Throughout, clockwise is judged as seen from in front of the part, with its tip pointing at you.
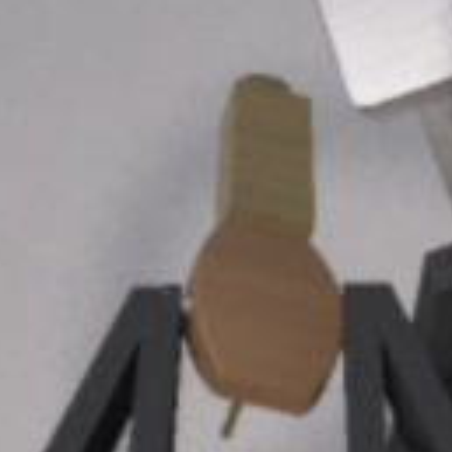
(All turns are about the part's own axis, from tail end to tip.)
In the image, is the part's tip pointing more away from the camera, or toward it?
away
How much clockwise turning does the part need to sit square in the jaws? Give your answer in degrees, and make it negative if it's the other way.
18
